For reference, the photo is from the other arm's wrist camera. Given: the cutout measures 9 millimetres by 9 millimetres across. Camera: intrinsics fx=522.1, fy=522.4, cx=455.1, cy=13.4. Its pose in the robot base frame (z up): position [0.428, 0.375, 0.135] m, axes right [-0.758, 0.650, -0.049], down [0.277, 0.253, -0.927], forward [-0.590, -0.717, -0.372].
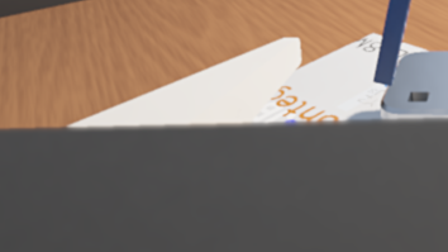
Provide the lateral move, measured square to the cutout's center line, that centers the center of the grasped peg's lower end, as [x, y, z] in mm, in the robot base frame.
[-11.8, 8.9, 0.0]

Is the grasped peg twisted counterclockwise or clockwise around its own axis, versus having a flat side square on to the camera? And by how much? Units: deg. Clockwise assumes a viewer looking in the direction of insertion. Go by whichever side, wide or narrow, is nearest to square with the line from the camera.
Hard to tell from this view: somewhere between 21.0 deg clockwise and 10.0 deg counterclockwise. A closer look or another angle would help.

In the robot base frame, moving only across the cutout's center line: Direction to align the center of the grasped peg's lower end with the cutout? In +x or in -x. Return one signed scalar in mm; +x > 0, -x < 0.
-12

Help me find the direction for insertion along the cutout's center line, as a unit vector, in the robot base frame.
[0.00, 0.00, -1.00]

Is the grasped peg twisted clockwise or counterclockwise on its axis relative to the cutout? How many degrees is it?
Unclear from this view: probably between 6.0 deg clockwise and 25.0 deg counterclockwise. I'd look again from closer, or from another side.

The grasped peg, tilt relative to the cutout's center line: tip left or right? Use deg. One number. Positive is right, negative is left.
-15.8

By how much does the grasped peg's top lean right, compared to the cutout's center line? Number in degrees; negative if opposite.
15.8

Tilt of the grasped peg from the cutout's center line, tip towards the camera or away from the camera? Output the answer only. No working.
away

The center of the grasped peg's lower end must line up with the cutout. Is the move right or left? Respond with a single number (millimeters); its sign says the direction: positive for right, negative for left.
15

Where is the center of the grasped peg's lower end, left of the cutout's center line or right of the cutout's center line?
left

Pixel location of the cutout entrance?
(418, 96)

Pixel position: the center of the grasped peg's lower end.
(383, 80)

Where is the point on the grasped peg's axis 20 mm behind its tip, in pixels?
(391, 40)

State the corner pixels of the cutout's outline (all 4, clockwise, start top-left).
(410, 91), (430, 91), (427, 102), (407, 101)

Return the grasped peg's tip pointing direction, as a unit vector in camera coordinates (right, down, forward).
[-0.23, 0.89, 0.38]

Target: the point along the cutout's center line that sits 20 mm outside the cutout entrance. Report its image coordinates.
(415, 56)

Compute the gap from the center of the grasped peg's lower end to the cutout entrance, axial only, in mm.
10

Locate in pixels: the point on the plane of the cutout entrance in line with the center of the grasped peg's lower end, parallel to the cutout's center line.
(385, 99)
